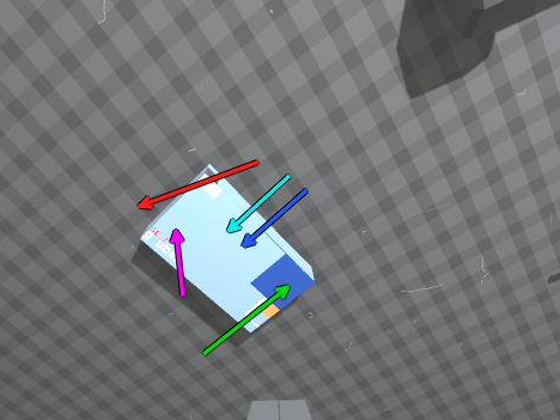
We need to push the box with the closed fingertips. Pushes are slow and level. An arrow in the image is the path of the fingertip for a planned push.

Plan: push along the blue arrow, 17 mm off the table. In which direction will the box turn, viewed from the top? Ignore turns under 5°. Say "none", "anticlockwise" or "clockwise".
none
